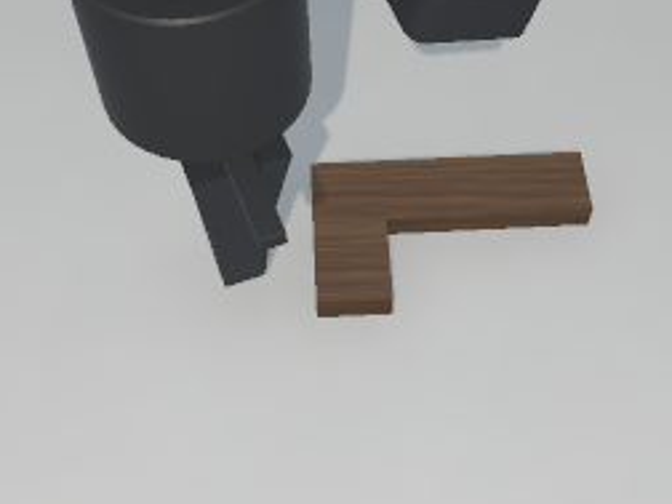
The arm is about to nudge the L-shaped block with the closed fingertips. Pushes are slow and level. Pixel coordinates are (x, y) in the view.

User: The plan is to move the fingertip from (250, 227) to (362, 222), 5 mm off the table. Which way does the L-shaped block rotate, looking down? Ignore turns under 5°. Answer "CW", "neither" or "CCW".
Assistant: neither
